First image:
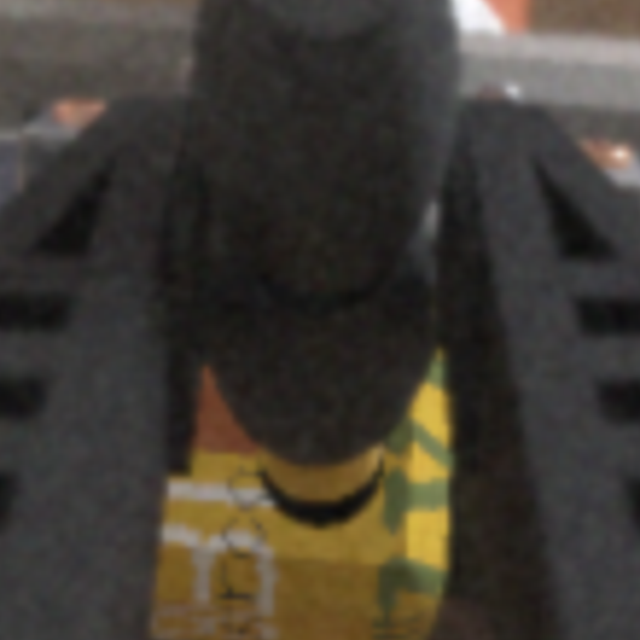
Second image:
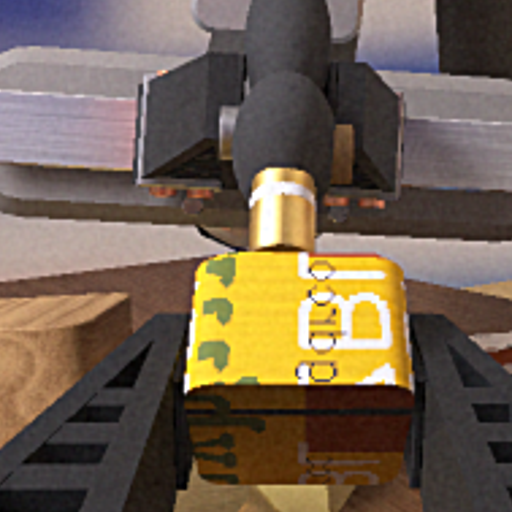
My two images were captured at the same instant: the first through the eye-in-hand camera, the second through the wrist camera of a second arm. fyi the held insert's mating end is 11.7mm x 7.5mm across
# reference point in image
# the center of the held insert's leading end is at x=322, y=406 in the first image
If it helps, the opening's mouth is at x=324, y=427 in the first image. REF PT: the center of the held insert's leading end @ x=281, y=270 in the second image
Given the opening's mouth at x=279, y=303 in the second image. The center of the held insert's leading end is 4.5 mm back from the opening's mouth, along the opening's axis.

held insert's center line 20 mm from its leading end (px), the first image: x=324, y=256
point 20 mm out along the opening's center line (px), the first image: x=325, y=319
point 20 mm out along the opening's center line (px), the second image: x=282, y=168
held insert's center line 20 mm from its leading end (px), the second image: x=285, y=133
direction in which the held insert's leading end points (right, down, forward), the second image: [0.01, 0.80, -0.61]
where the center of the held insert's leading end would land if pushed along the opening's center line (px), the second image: x=280, y=303
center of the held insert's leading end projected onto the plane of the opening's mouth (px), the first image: x=322, y=428
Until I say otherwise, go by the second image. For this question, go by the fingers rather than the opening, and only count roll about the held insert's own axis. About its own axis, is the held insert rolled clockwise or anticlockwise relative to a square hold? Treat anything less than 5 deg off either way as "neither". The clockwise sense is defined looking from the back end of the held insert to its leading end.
neither
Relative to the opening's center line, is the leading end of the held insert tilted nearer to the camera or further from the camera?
further
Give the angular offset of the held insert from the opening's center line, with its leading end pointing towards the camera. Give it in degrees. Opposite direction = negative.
-5.4
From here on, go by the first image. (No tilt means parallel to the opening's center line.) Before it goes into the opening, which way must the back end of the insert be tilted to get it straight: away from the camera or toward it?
The back end must be tilted 5.4° toward the camera.
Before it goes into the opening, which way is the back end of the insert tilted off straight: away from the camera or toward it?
The back end is tilted 5.4° away from the camera.
